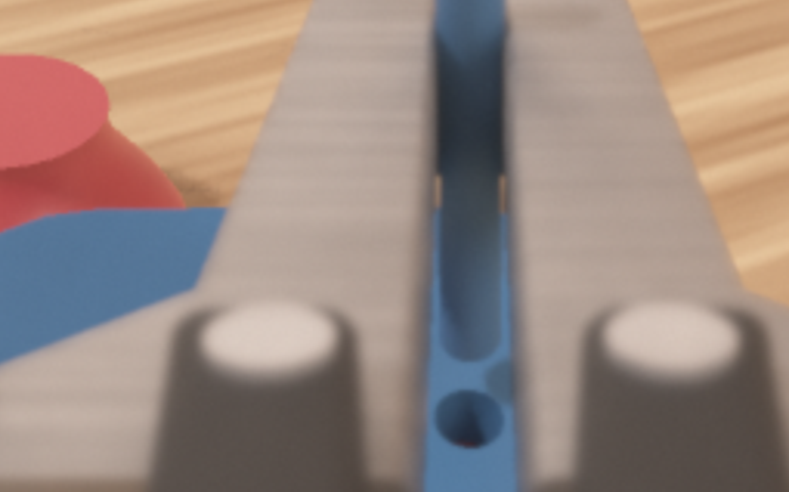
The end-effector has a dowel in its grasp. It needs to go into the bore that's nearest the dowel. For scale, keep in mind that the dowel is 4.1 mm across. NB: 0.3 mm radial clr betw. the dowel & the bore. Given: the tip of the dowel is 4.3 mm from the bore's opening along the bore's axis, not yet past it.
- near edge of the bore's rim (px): [465, 448]
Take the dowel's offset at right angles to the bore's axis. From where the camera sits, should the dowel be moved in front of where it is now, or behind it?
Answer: in front
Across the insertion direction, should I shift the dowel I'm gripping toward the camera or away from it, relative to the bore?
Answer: I should shift it toward the camera.
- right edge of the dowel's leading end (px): [501, 341]
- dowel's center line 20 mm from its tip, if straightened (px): [495, 111]
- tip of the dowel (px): [470, 338]
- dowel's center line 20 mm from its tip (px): [470, 130]
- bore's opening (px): [469, 418]
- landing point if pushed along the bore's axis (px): [465, 383]
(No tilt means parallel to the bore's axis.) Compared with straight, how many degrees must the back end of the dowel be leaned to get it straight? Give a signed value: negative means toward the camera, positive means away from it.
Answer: +5°
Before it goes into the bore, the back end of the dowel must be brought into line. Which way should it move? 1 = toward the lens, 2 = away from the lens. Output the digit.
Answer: 2
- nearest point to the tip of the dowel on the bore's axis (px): [474, 373]
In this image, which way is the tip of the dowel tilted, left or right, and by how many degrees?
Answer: Right, 4 degrees
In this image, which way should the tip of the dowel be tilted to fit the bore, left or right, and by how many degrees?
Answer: Left, 4 degrees
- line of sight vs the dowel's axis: 36°
